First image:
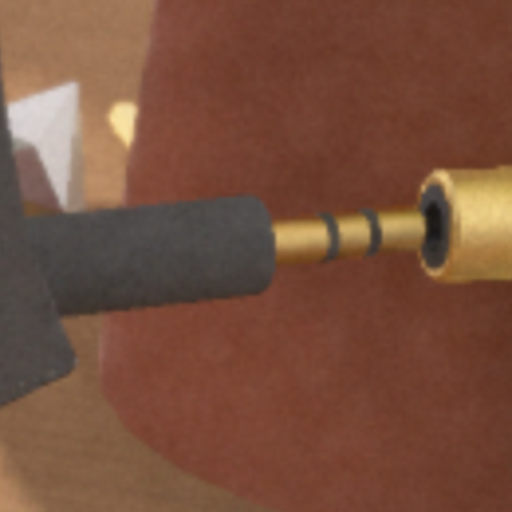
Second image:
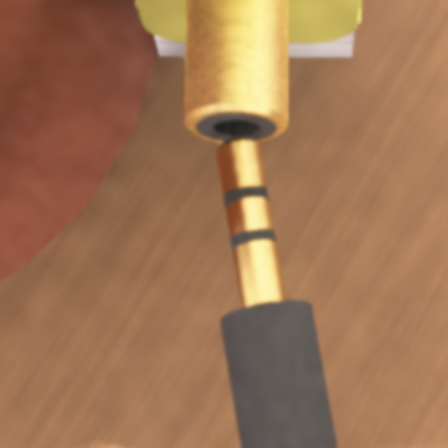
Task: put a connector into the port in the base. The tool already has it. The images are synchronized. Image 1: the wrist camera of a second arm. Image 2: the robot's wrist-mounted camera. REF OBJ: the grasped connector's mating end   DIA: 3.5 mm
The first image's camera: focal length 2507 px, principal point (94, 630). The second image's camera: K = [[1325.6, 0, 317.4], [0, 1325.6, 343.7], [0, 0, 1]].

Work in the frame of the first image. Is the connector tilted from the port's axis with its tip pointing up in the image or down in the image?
Up
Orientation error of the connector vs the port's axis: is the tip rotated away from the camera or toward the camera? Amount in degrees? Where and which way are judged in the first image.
Away, 9 degrees
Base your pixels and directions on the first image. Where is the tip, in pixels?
(418, 227)
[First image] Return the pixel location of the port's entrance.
(434, 226)
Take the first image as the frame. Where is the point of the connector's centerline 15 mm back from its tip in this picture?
(240, 246)
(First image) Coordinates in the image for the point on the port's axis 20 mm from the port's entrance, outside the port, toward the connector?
(178, 237)
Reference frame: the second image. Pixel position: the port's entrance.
(236, 127)
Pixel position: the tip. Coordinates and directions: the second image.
(236, 143)
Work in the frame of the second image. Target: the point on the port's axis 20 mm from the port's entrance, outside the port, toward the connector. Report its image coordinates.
(234, 376)
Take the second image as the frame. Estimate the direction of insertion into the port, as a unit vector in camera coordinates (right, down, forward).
[-0.01, -0.98, 0.20]
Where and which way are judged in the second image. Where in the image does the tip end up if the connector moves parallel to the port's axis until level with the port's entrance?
(236, 127)
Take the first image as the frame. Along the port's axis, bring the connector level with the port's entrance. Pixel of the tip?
(434, 226)
